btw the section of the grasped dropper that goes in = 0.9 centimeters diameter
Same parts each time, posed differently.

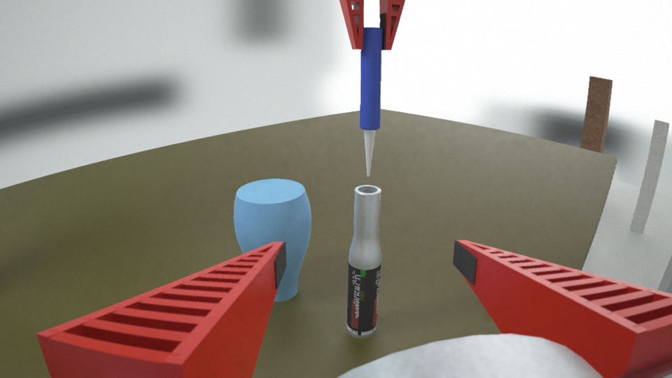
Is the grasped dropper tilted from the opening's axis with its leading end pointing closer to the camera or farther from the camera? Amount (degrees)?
0 deg
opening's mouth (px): [367, 189]
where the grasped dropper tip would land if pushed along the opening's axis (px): [367, 189]
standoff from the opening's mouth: 10.9 mm

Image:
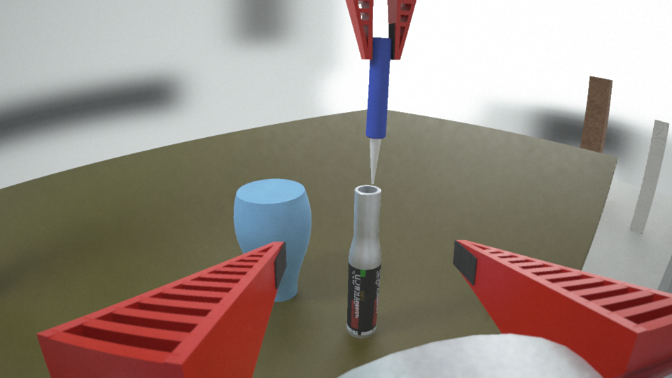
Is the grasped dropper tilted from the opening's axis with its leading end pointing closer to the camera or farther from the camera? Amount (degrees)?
closer, 1 deg
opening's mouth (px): [367, 189]
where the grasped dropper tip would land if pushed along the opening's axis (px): [372, 188]
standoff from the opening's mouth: 4.0 mm

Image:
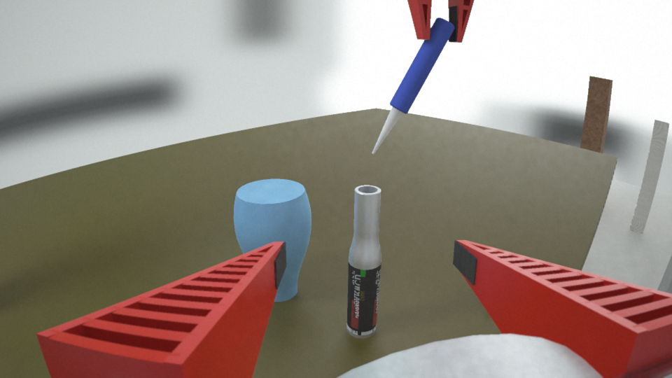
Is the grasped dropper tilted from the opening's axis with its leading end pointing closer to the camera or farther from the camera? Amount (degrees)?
closer, 4 deg
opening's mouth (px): [367, 189]
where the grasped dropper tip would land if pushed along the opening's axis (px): [371, 192]
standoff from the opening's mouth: 30.3 mm

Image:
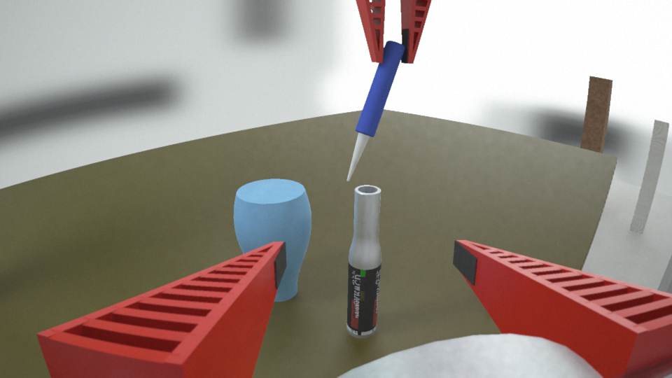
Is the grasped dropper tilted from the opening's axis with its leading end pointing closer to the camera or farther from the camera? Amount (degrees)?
closer, 12 deg
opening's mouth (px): [367, 189]
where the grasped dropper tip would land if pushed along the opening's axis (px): [347, 190]
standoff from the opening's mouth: 8.1 mm

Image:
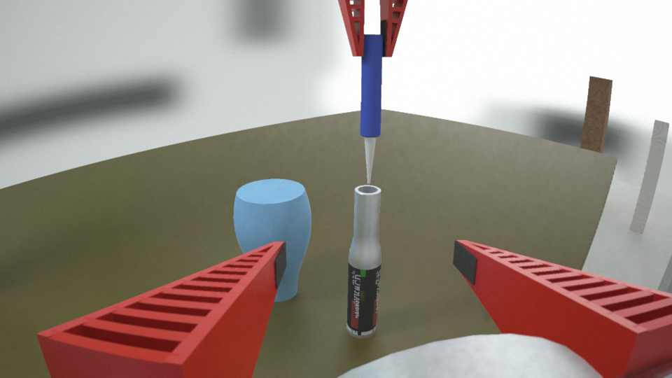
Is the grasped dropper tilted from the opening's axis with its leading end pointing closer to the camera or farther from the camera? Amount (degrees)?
0 deg
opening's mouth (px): [367, 189]
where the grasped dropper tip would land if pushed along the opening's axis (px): [368, 190]
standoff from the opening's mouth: 5.8 mm

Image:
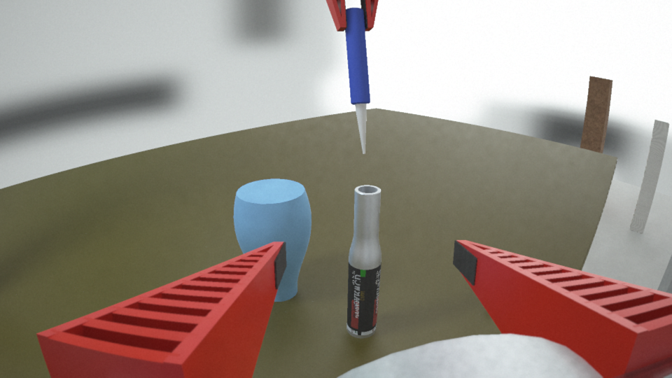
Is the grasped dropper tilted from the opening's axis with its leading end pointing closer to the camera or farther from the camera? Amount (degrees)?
closer, 11 deg
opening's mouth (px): [367, 189]
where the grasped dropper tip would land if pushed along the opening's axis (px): [363, 189]
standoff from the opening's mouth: 28.7 mm

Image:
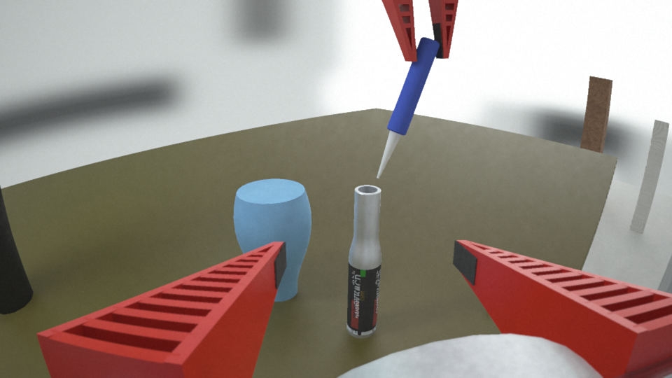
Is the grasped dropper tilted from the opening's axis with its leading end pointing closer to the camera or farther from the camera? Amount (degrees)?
closer, 7 deg
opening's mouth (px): [367, 189]
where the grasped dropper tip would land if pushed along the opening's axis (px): [377, 191]
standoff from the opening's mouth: 10.8 mm

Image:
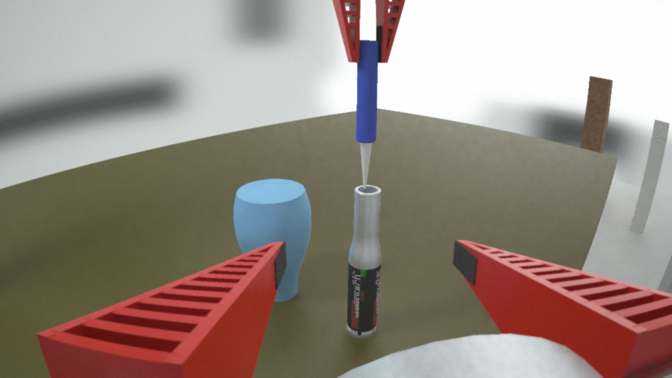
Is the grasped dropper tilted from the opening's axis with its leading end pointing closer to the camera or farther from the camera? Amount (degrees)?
0 deg
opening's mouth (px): [367, 189]
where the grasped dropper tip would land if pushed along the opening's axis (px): [364, 190]
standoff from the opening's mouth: 1.5 mm
